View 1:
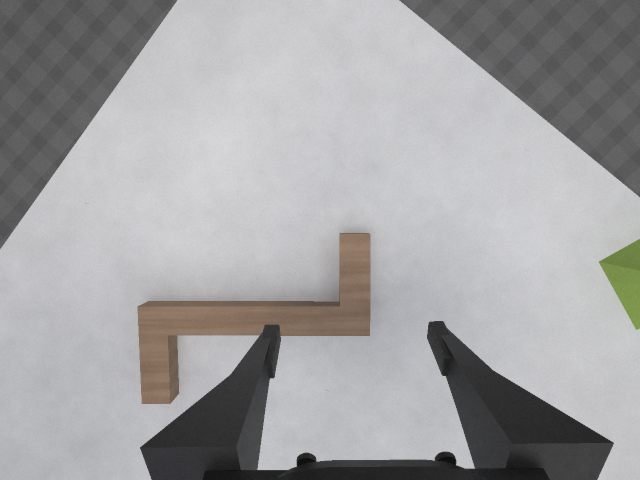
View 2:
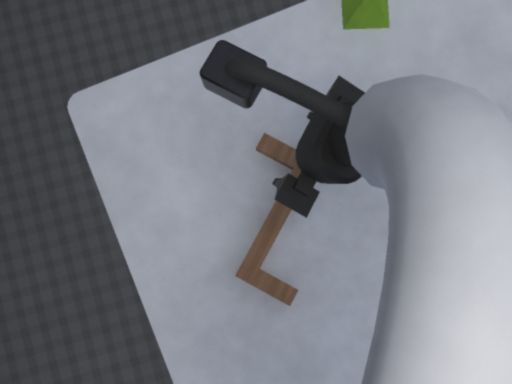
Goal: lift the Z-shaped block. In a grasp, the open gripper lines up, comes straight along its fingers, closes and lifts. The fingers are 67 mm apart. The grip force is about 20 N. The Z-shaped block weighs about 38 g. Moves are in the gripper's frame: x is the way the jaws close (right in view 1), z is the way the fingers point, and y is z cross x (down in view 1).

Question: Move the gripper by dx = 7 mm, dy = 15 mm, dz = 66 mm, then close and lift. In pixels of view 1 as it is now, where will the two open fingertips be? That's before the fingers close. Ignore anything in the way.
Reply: (304, 284) and (408, 282)

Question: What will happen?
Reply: It's held firmly, and lifts cleanly.

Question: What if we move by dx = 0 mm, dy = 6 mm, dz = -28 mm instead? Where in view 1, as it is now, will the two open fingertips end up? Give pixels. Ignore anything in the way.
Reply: (273, 389) and (444, 387)

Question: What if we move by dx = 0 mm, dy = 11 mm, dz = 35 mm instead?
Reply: (289, 307) and (408, 305)
